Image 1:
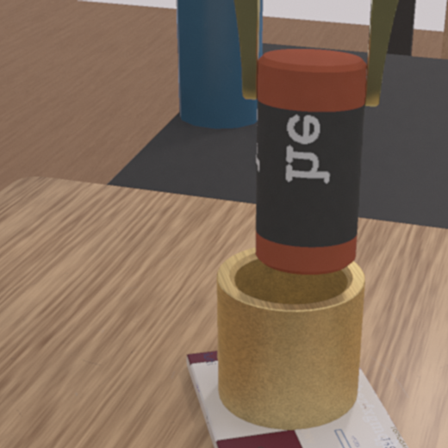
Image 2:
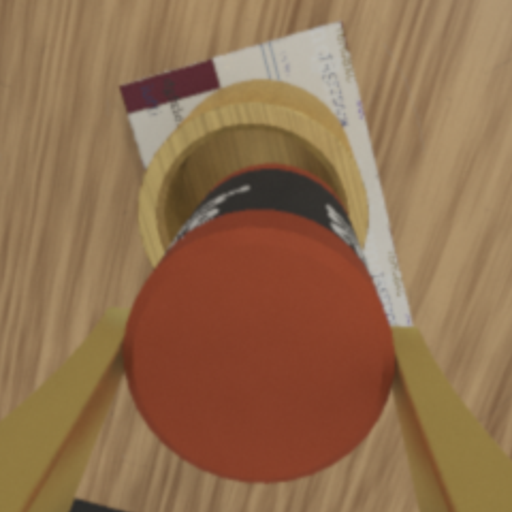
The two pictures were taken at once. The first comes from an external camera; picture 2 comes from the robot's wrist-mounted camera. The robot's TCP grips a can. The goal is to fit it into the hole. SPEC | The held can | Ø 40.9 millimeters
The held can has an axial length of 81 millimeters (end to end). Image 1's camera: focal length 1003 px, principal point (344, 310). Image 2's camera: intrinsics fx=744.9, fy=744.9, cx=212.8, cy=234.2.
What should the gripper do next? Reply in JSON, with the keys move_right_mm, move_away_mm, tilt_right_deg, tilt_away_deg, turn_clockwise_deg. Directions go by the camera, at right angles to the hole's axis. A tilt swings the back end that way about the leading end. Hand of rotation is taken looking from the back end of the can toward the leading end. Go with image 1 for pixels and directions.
{"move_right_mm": -5.6, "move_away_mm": 3.2, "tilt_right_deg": 0, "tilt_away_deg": -5, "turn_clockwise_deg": 0}
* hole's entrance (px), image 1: (291, 275)
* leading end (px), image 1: (305, 258)
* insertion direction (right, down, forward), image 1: [-0.05, 0.88, 0.48]
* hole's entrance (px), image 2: (251, 219)
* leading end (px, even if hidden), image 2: (271, 243)
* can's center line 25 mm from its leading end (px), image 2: (267, 268)
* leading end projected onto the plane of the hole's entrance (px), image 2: (272, 231)
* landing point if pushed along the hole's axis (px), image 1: (304, 279)
